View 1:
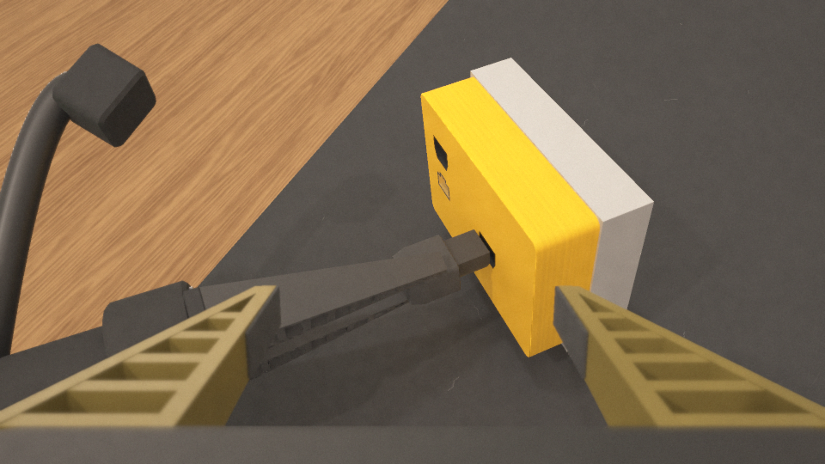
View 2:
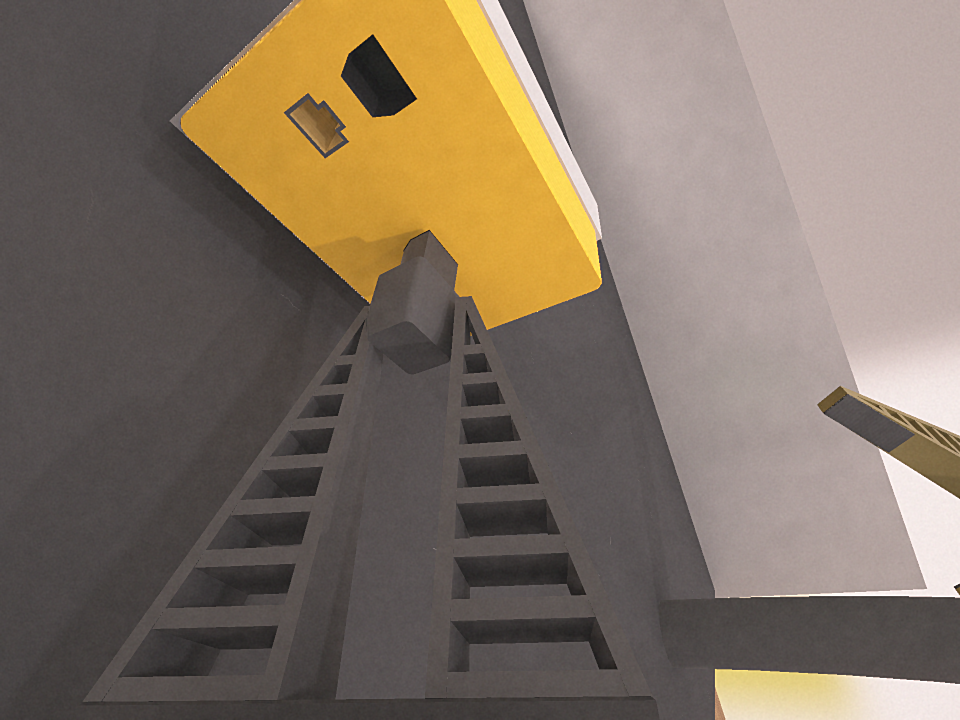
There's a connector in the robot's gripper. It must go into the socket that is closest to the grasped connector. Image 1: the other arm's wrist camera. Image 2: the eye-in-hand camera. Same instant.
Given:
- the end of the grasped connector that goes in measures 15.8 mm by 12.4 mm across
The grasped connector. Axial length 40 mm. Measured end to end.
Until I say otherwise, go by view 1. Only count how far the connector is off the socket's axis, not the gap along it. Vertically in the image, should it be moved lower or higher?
Lower

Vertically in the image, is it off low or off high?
High

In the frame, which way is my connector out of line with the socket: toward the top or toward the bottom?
top
